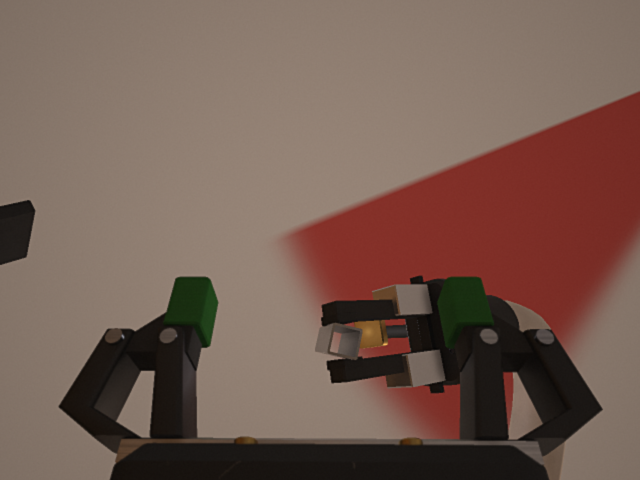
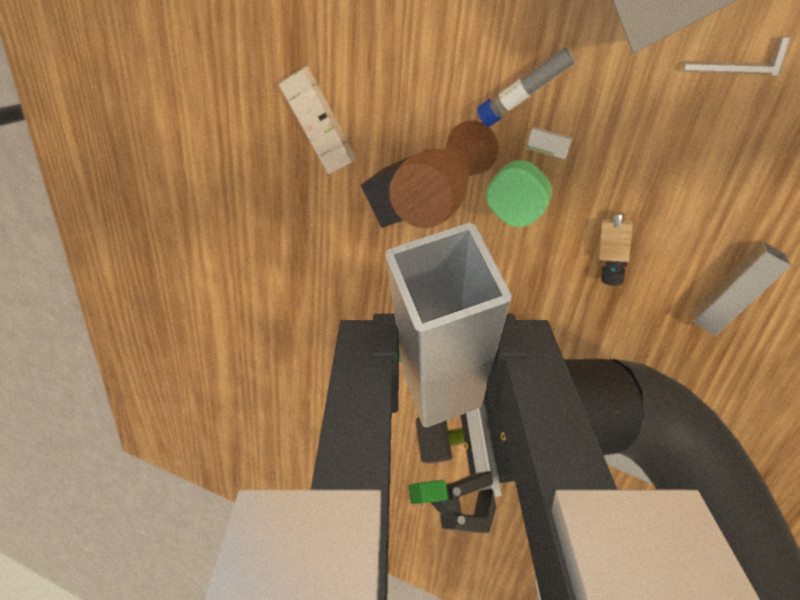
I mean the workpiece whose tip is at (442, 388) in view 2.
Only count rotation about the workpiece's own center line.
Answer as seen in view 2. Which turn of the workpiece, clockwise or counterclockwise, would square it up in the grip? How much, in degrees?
Clockwise, 20°

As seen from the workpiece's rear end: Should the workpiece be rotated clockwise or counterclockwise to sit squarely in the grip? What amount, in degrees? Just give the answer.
Clockwise, 20°

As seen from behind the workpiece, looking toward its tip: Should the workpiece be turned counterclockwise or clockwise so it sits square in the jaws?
Clockwise
